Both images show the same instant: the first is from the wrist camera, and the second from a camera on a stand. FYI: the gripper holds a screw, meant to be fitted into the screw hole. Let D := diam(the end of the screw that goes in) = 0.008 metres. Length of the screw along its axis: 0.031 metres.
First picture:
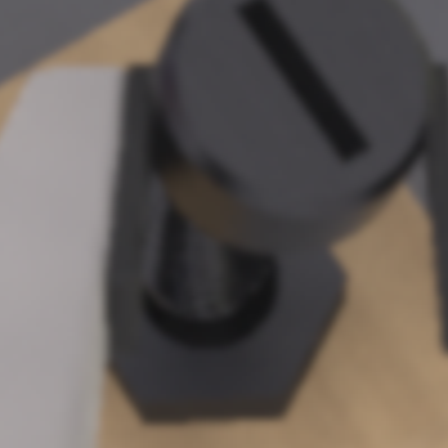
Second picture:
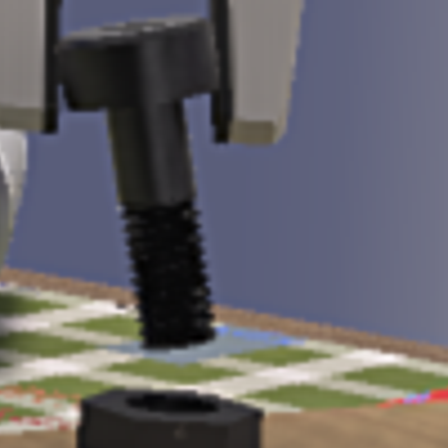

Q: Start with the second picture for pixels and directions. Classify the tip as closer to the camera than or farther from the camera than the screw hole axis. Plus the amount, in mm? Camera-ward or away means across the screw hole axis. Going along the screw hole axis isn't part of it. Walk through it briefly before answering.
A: The second picture: tip at (179, 343), screw hole at (171, 404)
The first picture: tip at (198, 258), screw hole at (207, 280)
Let g be the gap along the axis, d the offset away from the second picture's camera, and s the offset to the right in the second picture
s ≈ 0.4 mm
In the second picture it looks 5.9 mm out along the axis: 0.98 g + 0.19 d = 5.9
In the first picture it looks 1.4 mm out along the axis: 0.33 g - 0.93 d + 0.15 s = 1.4
Solving: g = 5.9 mm, d = 0.7 mm
=> 0.7 mm farther

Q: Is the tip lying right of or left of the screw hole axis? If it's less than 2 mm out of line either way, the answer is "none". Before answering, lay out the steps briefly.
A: Tip at (179, 343), screw hole at (171, 404)
Gap along the axis ≈ 5.9 mm
Pushed straight in, it lands at (175, 403)
Its miss has a component of 3.9 px right
Scale that way ≈ 10.39 px/mm
Offset = 3.9 / 10.39 = 0.4 mm
=> none

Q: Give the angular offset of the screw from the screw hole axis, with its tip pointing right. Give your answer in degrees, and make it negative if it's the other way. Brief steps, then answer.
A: Tip at (179, 343)
30 mm back along its center line: (134, 36)
If it were straight, that would be at (198, 34)
The difference has a component of 64.0 px left
At about 10.41 px/mm, that's 64.0 / 10.41 = 6.1 mm
Its rear end leans asin(6.1 / 30) = 12° that way, so its tip points right
=> 12

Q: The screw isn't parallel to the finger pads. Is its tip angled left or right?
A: Right
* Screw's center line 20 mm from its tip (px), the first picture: (262, 148)
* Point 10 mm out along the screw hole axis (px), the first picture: (204, 225)
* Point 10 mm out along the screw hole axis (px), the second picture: (177, 302)
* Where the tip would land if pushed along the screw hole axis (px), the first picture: (200, 290)

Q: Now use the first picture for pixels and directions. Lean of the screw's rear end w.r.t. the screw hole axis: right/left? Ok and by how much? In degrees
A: 12 degrees right

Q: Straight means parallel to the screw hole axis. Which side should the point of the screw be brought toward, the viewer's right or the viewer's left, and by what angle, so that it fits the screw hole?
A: The viewer's right, 12°

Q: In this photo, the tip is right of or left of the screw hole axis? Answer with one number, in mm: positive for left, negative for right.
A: 0.5

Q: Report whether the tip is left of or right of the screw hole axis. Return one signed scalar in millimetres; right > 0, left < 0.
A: -0.5
